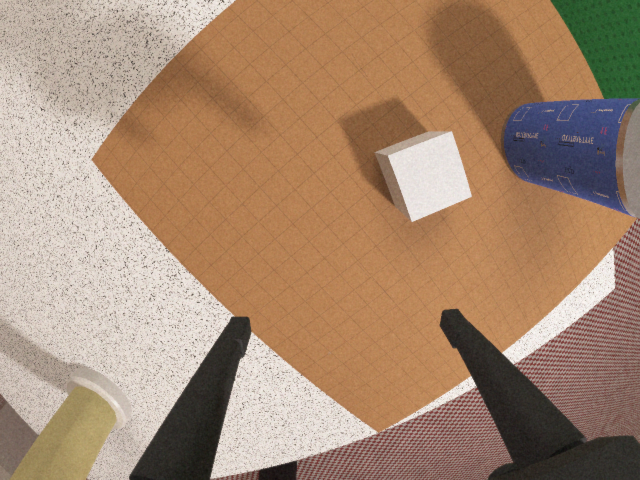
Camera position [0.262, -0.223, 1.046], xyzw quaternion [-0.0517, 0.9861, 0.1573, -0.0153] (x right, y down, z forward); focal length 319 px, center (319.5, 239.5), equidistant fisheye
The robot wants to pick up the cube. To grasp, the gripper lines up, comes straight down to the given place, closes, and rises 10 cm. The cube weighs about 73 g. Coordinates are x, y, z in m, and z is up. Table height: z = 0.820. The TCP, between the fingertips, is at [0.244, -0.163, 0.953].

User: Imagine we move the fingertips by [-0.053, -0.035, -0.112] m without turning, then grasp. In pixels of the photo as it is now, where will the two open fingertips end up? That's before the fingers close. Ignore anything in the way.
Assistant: [365, 189] and [460, 190]

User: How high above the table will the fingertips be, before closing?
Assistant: 0.021 m

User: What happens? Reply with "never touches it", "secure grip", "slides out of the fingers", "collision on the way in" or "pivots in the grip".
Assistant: secure grip

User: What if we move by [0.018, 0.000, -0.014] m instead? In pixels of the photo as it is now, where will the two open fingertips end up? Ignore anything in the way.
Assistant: [212, 299] and [386, 297]

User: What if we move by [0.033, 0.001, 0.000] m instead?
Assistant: [165, 313] and [351, 315]
